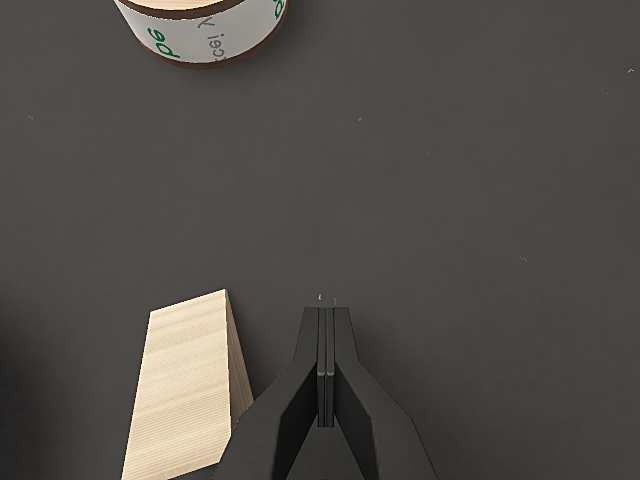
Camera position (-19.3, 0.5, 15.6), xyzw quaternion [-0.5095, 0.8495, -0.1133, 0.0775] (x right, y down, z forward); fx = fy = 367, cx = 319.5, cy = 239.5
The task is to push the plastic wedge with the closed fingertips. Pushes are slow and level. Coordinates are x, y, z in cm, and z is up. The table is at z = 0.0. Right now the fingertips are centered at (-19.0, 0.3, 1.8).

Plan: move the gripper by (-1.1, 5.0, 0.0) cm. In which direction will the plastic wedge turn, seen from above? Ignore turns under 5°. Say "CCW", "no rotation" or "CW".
CW

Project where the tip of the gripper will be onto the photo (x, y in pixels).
(212, 433)
